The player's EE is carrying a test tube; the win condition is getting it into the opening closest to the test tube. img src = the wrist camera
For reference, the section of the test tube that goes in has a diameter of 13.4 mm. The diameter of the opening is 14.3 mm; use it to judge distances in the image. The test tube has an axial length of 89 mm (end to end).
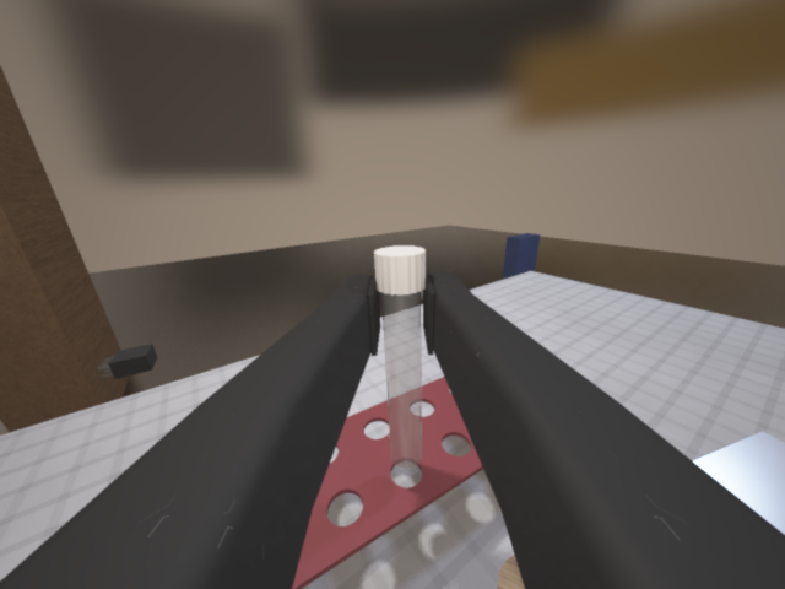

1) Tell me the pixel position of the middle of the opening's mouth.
(406,471)
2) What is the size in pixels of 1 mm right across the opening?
2.2
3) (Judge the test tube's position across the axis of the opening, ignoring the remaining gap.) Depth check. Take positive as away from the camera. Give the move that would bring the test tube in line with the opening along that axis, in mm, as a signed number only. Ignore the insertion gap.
+1.0
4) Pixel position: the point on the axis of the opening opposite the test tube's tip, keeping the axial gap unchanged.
(406,453)
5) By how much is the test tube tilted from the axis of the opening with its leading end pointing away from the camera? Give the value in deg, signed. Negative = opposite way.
-0.5
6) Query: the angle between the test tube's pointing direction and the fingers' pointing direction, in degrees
90.5°
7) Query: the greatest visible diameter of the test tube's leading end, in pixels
28 px
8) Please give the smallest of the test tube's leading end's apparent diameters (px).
24 px
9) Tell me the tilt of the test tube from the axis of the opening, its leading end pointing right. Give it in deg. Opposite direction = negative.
0.6
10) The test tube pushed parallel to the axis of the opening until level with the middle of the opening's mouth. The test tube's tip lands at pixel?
(406,474)
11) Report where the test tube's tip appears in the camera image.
(406,455)
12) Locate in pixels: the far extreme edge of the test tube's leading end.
(406,444)
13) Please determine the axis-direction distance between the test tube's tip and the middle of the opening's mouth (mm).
10.9 mm
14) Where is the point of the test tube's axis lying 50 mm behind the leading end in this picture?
(403,355)
